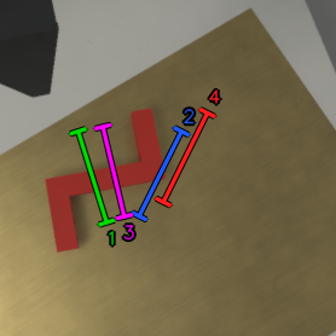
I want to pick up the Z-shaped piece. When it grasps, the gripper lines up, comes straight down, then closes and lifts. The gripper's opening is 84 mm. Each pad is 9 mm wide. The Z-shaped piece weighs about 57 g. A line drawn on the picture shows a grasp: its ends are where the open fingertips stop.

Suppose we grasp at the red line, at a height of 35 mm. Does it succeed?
No
